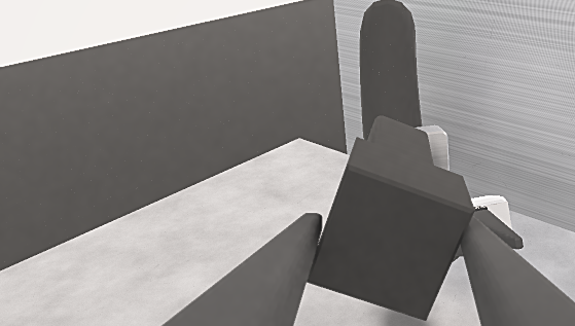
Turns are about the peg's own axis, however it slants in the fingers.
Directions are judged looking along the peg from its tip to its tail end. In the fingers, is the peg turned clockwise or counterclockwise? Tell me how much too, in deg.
counterclockwise, 19.2°
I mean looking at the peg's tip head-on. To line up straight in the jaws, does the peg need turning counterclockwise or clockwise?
clockwise
